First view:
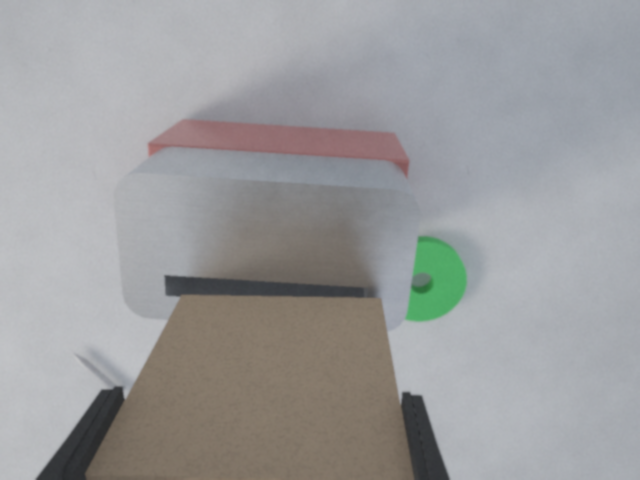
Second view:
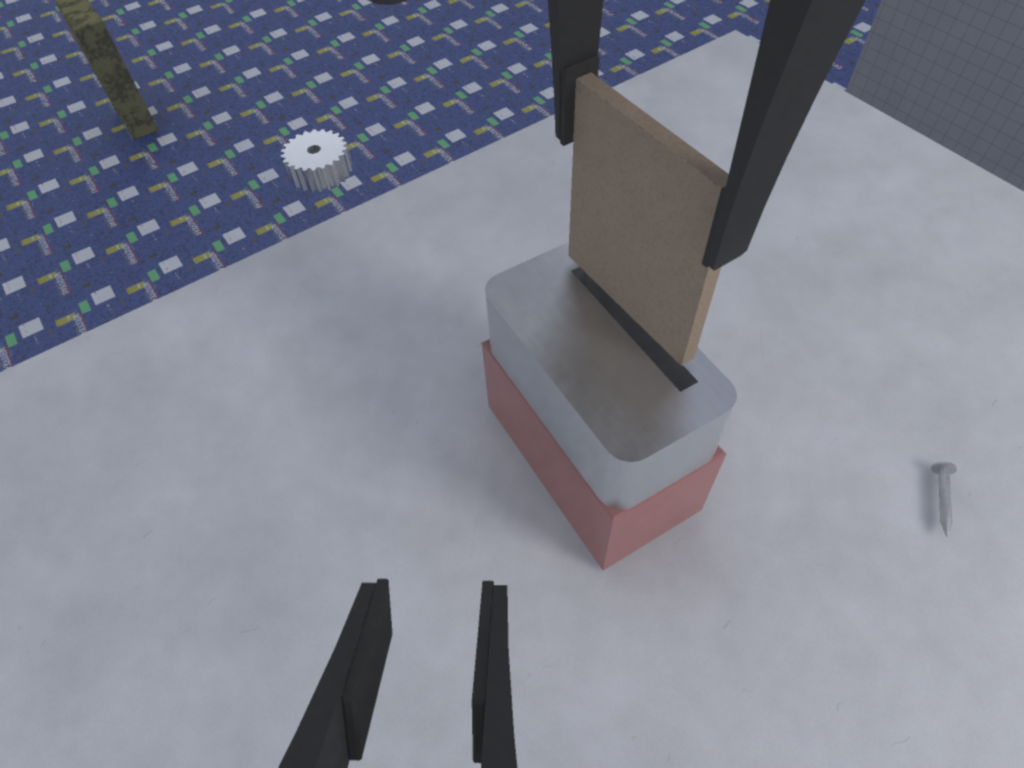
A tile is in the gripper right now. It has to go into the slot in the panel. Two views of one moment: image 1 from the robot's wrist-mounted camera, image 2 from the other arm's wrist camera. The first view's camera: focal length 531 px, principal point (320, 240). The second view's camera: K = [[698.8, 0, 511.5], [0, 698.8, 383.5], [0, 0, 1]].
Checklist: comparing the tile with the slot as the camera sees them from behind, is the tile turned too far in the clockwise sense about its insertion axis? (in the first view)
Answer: No
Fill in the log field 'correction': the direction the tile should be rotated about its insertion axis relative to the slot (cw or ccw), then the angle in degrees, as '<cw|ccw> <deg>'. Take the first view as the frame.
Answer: cw 3.0
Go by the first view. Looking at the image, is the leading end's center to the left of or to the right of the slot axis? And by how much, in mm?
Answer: right, 6 mm
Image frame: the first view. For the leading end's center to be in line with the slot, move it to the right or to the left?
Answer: left
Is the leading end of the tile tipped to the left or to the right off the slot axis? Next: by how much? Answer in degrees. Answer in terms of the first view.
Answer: 0.0°
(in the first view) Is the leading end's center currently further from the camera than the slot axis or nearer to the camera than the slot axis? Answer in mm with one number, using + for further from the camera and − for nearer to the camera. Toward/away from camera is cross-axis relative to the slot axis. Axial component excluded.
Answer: 1
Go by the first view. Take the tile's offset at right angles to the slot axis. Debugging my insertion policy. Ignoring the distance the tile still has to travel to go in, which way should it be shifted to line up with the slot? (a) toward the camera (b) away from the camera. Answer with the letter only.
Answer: a
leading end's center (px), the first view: (281, 303)
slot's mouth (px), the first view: (266, 291)
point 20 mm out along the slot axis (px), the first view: (258, 325)
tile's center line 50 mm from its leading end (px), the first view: (262, 411)
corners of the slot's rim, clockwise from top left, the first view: (164, 274), (368, 287), (365, 308), (165, 296)
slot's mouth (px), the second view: (630, 322)
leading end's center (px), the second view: (627, 304)
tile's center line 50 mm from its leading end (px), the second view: (644, 192)
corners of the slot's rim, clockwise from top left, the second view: (570, 270), (587, 262), (698, 381), (680, 392)
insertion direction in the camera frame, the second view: [0.03, 0.57, 0.82]
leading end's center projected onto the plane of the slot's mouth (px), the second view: (626, 310)
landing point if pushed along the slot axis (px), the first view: (282, 298)
